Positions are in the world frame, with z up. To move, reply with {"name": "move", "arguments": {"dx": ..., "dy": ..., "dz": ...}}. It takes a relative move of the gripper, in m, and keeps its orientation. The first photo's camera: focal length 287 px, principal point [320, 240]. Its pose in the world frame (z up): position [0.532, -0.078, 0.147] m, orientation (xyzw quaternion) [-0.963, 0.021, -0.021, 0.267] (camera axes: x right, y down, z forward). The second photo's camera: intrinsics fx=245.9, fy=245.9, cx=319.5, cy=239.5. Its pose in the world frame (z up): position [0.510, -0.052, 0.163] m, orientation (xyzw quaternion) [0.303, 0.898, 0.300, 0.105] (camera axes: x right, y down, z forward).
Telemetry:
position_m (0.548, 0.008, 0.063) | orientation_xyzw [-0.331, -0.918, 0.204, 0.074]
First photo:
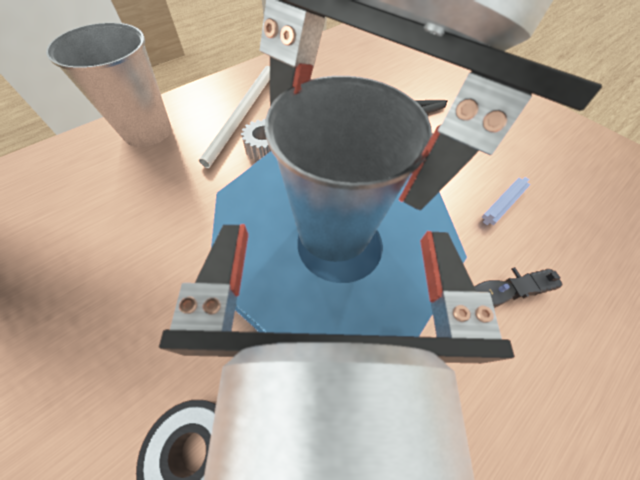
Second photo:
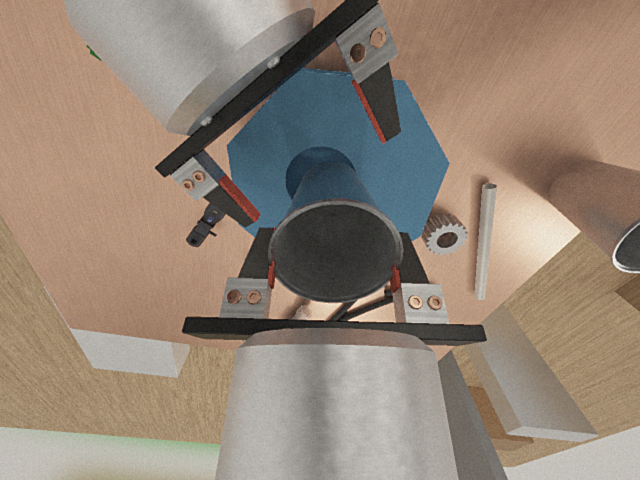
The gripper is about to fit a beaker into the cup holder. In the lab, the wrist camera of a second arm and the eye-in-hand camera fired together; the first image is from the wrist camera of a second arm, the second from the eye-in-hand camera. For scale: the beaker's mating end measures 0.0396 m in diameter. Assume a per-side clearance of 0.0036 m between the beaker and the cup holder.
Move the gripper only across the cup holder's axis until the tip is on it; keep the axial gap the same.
{"name": "move", "arguments": {"dx": 0.003, "dy": -0.007, "dz": 0.000}}
